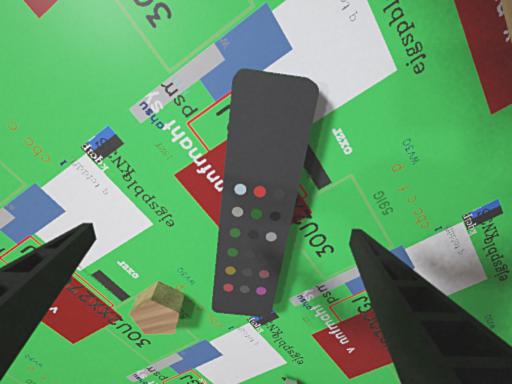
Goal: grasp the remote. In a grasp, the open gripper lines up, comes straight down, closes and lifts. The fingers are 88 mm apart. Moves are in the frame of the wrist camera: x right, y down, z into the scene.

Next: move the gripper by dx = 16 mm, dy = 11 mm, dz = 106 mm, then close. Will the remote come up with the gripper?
Yes.
